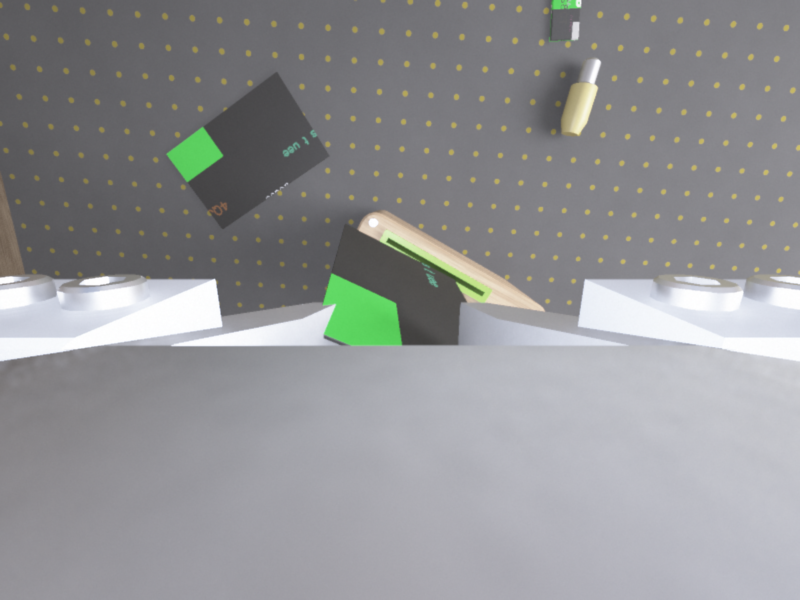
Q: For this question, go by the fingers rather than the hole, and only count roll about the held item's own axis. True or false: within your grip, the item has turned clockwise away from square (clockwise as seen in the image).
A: True

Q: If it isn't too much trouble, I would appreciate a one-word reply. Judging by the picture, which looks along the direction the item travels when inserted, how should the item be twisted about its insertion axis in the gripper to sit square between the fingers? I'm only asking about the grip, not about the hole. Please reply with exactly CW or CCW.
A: CCW

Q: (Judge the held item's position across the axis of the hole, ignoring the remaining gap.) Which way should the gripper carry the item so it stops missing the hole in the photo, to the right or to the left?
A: It should carry it to the right.

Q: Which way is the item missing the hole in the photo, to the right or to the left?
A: It's missing it to the left.

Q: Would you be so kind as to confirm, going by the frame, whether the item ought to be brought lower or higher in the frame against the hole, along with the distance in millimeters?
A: Lower, 9.9 mm

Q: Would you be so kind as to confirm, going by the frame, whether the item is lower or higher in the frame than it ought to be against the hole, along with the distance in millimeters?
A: Higher, 9.9 mm

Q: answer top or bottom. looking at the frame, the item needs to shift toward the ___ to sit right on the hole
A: bottom

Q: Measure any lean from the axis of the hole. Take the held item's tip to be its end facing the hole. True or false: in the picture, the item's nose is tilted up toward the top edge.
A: True

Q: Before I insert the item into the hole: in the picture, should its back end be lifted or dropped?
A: Lifted

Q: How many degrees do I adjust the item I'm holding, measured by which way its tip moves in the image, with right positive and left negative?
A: 4°

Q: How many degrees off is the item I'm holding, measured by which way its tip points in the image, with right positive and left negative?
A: -4°

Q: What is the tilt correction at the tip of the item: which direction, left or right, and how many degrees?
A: Right, 4°
